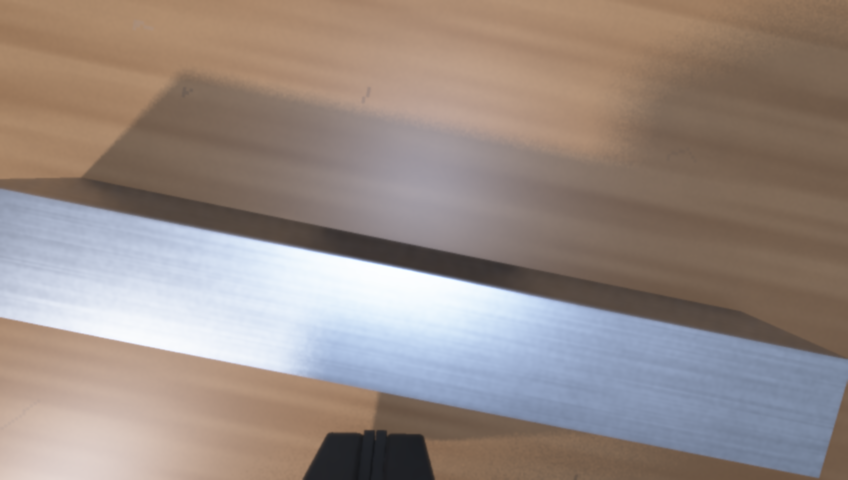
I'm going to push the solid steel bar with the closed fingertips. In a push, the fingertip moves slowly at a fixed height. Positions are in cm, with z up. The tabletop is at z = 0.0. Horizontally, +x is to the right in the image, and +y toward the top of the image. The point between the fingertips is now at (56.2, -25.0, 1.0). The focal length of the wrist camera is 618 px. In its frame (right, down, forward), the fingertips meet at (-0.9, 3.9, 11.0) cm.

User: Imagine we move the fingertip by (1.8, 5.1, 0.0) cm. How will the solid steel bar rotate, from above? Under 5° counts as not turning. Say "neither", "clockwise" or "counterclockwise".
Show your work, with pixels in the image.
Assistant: The push goes from (376, 457) to (481, 171).
In the image, it goes mostly up.
The center of mass is at (403, 308). Projected to the push's height, it's at (404, 302).
The push's line passes right of the center of mass.
Pushing up, right of the center of mass, turns it counterclockwise.
Answer: counterclockwise

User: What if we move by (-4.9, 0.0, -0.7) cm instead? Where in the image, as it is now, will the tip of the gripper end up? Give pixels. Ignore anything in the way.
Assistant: (118, 441)

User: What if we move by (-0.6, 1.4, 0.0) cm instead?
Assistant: (342, 382)

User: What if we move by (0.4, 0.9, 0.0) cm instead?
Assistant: (395, 409)
